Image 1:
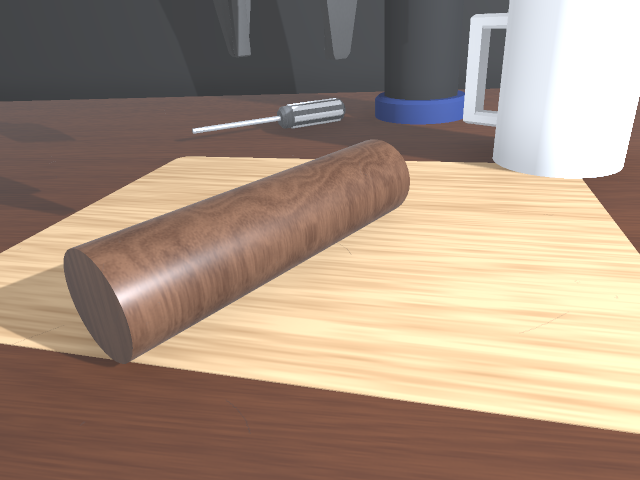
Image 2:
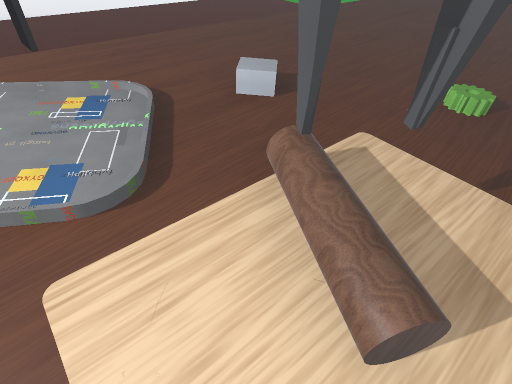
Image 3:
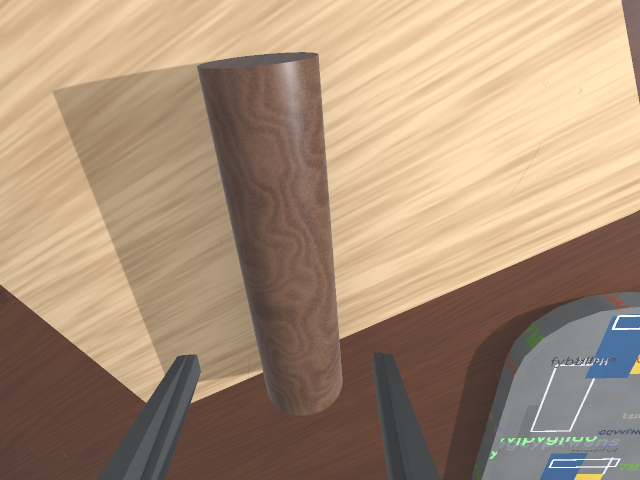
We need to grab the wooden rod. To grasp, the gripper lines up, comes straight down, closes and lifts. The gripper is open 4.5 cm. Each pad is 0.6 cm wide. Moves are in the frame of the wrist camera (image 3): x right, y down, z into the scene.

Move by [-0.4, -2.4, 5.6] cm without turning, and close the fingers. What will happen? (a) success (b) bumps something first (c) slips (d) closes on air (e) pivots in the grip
a
